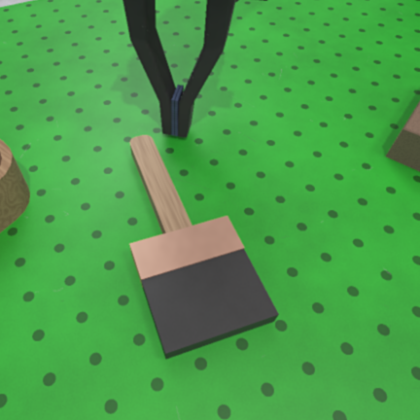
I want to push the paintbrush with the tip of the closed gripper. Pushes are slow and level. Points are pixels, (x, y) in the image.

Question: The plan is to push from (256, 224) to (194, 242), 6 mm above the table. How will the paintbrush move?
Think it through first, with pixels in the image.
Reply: In the image, it goes mostly left.
The center of mass is at (184, 246).
The push's line passes through the center of mass.
Pushing left, through the center of mass, slides it with almost no turn.
Answer: It slides along with almost no turn.
